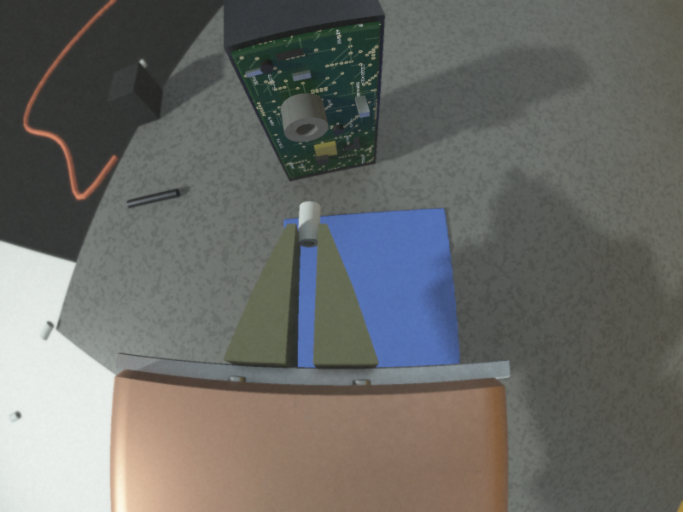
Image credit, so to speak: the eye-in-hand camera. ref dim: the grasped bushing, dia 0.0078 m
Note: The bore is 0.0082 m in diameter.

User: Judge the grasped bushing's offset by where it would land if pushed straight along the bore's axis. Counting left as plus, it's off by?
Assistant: 3.9 mm
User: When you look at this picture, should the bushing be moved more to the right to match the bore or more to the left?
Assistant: right
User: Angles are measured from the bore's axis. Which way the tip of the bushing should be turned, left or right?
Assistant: It should be turned to the left.
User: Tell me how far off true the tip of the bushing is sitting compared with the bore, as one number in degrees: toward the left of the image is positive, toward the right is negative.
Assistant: -11°
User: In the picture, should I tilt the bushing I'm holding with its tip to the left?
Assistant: Yes
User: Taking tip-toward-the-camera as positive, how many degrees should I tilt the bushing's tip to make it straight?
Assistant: 10 degrees
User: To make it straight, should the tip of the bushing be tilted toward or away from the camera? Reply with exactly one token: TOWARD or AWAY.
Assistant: TOWARD
